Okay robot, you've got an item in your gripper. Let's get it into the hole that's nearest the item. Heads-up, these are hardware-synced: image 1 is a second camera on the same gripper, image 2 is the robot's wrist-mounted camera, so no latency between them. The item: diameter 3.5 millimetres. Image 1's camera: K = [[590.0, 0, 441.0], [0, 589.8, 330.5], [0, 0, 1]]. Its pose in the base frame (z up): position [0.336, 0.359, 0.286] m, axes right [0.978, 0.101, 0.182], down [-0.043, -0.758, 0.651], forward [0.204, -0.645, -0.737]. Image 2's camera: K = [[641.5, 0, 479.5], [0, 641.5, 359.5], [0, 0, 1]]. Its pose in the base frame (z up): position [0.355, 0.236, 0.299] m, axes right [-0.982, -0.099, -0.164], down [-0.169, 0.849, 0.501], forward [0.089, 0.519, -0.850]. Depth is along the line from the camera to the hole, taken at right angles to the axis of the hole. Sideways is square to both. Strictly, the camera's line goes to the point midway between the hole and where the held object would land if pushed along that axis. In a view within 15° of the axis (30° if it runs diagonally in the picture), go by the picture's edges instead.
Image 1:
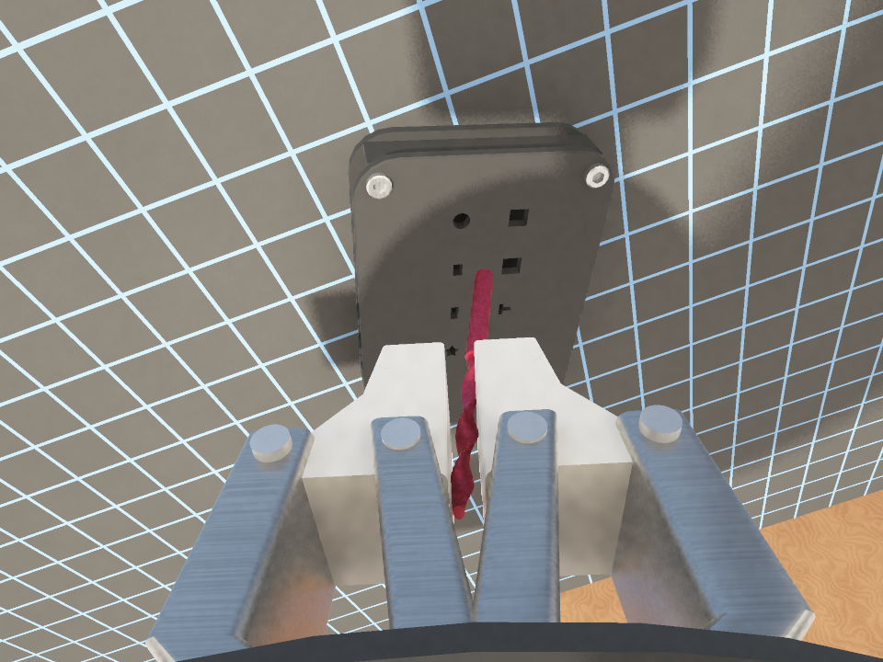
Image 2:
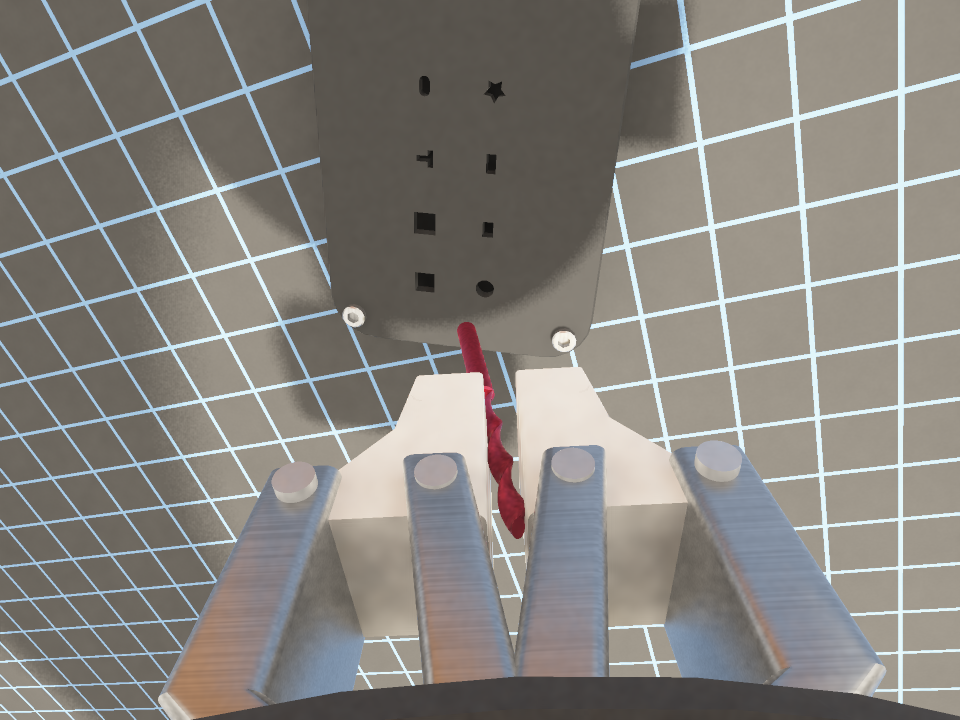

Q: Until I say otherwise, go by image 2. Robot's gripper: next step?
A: Tilt the item's tail end 16° to the left and 7° away from the viewer, pivoting on its leading end. Shift the item 0.0005 m to the right. Then push it straight in.

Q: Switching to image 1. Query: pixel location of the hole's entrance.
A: [461, 221]

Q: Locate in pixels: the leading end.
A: [484, 274]

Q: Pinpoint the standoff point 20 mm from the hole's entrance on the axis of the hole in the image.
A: [482, 273]

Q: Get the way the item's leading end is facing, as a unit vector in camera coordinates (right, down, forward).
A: [0.12, -0.67, 0.73]

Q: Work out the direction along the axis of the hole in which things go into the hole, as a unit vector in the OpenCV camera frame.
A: [-0.18, -0.65, 0.74]

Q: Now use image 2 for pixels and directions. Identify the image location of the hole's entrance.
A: [484, 288]

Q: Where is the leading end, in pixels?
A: [466, 329]

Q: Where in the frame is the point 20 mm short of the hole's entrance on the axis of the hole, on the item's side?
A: [468, 332]

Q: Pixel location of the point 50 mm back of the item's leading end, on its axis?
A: [514, 514]

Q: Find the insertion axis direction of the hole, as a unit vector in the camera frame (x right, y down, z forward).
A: [0.16, -0.50, 0.85]

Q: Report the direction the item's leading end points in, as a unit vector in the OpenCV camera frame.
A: [-0.14, -0.49, 0.86]

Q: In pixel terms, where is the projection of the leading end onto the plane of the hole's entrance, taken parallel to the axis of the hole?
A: [482, 286]

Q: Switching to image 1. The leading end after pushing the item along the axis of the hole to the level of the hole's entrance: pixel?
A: [463, 223]
